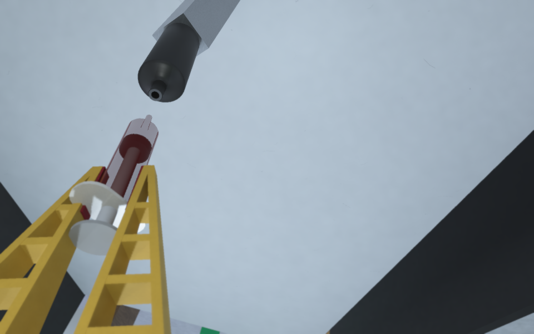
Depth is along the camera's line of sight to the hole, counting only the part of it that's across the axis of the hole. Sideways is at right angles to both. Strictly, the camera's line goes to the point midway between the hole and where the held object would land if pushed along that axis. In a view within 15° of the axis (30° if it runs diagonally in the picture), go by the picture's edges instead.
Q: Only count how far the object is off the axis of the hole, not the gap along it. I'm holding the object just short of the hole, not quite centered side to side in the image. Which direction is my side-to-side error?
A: Rightward.
